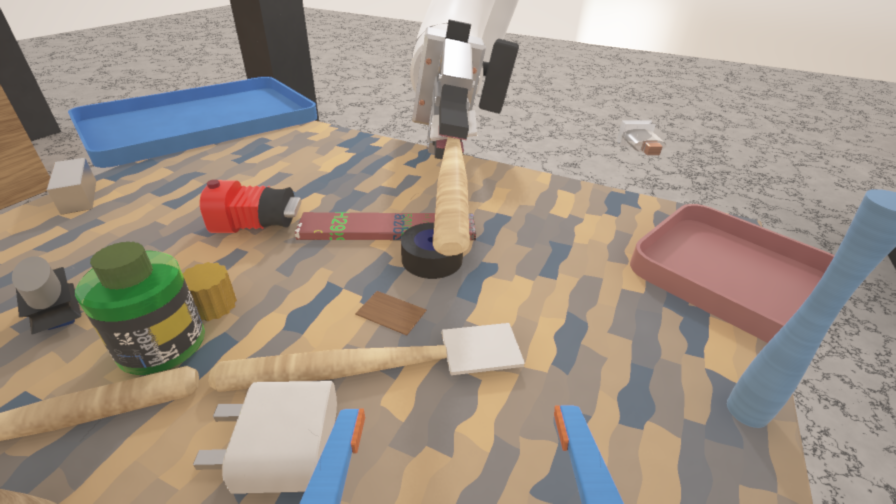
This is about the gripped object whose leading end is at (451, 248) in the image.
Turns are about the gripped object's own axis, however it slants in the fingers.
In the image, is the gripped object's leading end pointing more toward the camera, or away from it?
toward
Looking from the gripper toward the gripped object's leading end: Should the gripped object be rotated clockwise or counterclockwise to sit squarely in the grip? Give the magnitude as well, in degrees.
counterclockwise, 18.6 degrees
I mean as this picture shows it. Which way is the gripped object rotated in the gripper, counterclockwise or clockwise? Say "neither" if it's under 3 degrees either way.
counterclockwise
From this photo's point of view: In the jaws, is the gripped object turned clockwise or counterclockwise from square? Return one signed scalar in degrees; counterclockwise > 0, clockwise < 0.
+18.6
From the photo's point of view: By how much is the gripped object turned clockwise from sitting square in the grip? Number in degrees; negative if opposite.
-18.6
